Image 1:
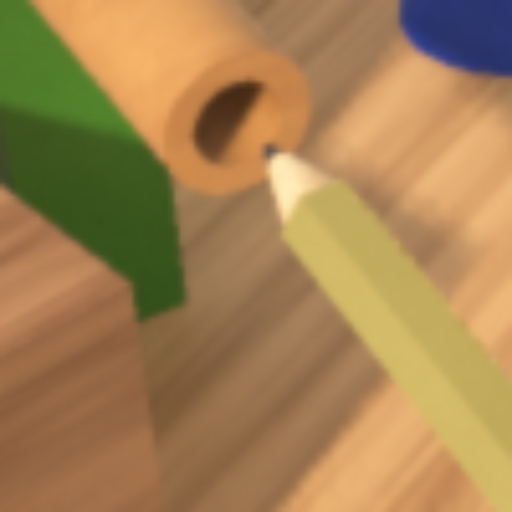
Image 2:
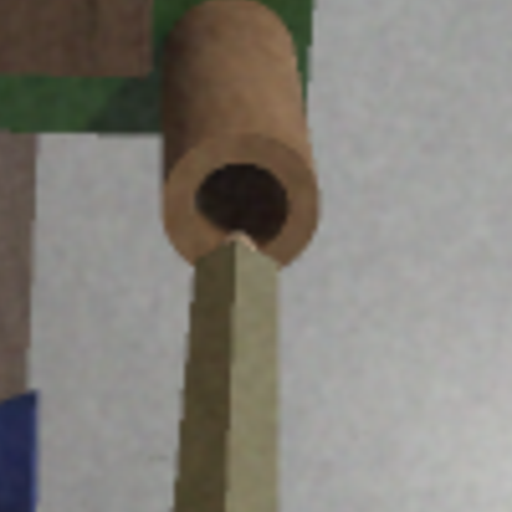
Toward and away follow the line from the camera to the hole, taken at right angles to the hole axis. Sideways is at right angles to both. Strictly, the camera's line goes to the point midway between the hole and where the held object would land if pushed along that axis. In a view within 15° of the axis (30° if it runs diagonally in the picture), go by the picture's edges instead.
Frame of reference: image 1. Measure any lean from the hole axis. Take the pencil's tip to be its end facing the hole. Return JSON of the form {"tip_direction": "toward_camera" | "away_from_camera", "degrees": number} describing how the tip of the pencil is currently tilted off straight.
{"tip_direction": "toward_camera", "degrees": 2}

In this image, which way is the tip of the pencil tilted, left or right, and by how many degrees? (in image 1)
Right, 2 degrees

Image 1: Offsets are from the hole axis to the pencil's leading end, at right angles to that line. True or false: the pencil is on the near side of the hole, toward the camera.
False
